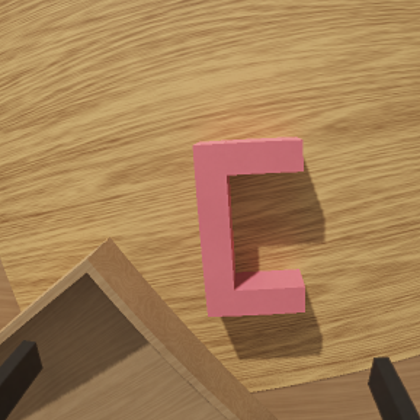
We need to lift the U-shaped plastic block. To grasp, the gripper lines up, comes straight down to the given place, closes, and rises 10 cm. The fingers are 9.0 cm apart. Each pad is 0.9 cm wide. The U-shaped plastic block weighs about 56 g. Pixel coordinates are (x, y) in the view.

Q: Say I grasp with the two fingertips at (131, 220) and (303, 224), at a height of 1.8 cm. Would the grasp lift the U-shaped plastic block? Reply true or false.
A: true
